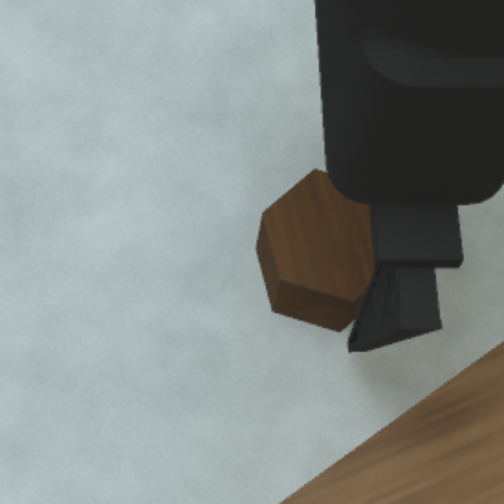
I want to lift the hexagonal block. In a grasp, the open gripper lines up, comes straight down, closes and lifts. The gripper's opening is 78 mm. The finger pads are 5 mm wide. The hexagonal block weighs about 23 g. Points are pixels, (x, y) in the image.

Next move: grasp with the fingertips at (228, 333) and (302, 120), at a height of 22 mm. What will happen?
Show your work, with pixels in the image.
Way in: clear.
The fingers overlap it by 7 mm from their tips.
They meet a corner or a slope.
That's too steep for friction to hold.
Answer: It slips out as the fingers close.
